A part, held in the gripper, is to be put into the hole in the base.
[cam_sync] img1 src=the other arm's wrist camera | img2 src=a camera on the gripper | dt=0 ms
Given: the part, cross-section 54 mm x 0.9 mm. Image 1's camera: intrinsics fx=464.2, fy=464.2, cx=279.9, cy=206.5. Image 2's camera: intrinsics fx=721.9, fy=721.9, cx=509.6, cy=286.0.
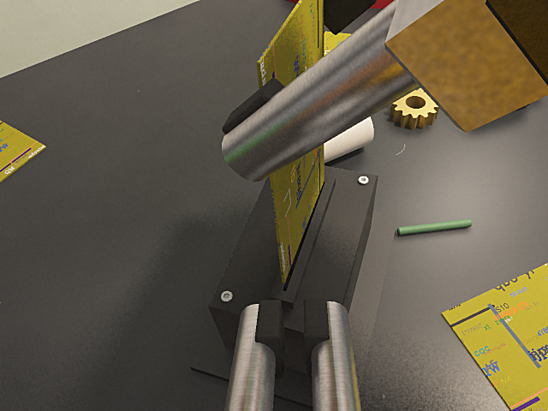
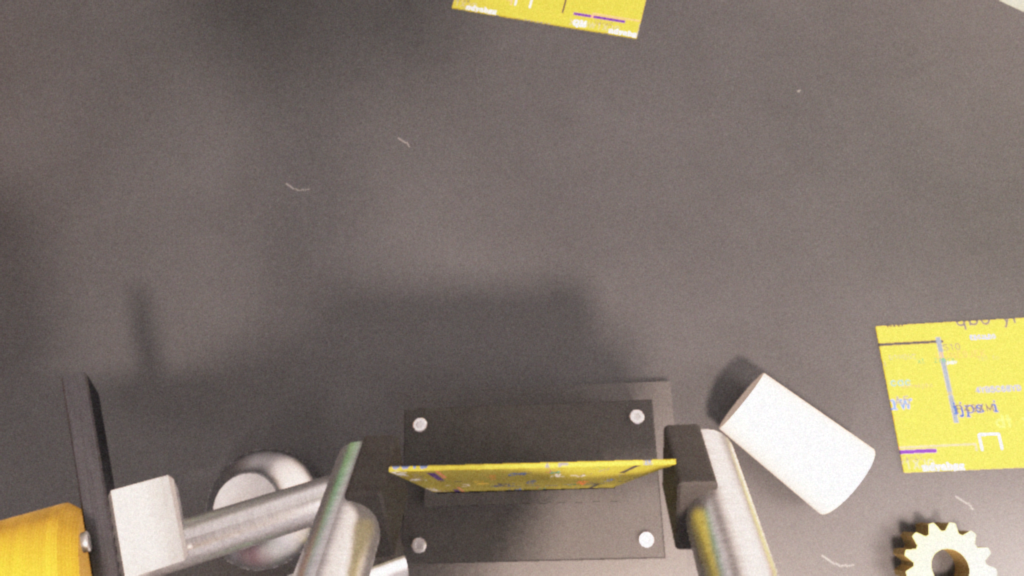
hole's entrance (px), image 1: [305, 231]
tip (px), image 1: [305, 226]
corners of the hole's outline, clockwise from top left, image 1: [321, 182], [324, 183], [286, 289], [283, 288]
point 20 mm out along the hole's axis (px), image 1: [304, 199]
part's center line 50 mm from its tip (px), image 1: [300, 122]
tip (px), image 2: [523, 488]
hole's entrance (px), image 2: [524, 488]
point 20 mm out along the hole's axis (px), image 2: [520, 487]
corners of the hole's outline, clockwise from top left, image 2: [439, 488], [611, 483], [611, 488], [439, 493]
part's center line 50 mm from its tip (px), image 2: [527, 477]
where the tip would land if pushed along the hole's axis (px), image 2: [524, 488]
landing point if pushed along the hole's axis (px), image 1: [305, 231]
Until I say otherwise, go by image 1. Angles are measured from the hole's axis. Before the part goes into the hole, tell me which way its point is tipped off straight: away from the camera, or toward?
Toward
